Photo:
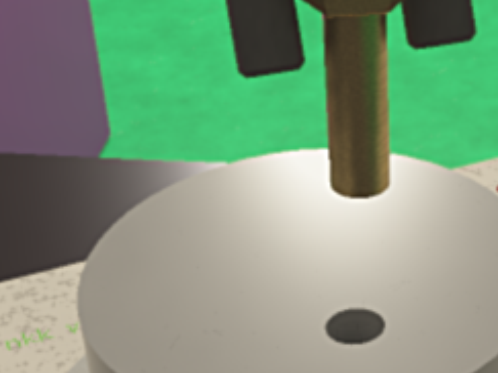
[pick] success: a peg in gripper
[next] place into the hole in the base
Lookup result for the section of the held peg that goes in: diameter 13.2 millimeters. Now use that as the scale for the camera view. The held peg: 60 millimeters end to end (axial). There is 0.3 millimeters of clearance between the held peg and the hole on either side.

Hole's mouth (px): (355, 326)
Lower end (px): (360, 182)
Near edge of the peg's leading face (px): (361, 199)
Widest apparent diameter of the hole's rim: 60 px
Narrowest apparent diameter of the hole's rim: 36 px
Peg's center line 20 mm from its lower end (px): (357, 101)
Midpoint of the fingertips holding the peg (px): (358, 59)
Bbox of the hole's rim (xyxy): [325, 308, 385, 344]
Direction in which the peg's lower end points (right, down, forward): [0.02, 0.82, 0.57]
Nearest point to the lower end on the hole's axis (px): (344, 185)
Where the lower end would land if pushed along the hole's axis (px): (369, 323)
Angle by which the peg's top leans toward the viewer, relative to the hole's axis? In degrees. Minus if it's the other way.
0
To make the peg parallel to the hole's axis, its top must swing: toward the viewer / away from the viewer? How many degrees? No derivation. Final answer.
0°
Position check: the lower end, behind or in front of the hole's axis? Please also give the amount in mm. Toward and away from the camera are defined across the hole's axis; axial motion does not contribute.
Behind, 0.7 mm
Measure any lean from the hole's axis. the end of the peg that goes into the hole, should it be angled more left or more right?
right
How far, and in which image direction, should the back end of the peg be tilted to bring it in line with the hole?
2° to the left
